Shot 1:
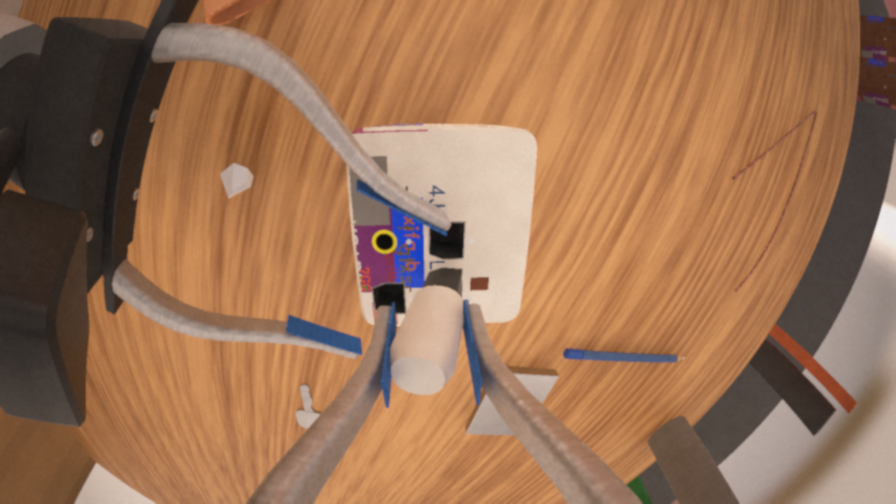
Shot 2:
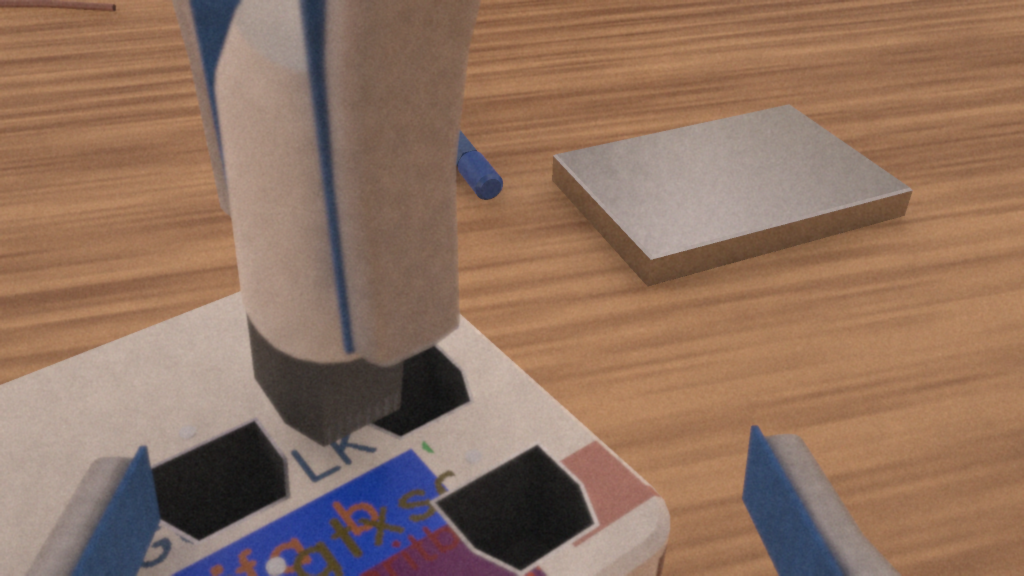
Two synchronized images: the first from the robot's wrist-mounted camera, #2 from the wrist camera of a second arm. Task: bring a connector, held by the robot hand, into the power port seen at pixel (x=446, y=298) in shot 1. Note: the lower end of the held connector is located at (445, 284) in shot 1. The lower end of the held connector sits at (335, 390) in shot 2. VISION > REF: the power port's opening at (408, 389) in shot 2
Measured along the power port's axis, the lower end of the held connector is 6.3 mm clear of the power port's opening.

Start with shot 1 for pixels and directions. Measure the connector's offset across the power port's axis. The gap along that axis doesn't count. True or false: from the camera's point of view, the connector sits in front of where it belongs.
True
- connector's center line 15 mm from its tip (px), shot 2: (333, 307)
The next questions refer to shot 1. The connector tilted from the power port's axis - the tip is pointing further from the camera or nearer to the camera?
further
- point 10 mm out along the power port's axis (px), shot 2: (403, 329)
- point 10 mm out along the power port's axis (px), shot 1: (448, 311)
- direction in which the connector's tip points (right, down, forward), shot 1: [0.14, -0.39, 0.91]
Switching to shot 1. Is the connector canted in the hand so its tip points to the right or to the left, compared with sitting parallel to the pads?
right
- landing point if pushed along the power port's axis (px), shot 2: (340, 427)
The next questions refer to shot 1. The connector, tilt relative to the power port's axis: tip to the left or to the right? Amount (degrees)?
right, 12°
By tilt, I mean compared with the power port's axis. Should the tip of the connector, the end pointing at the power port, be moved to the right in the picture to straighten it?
No
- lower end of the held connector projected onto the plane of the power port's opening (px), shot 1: (444, 276)
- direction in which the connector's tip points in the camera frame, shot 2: [-0.13, 0.67, 0.73]
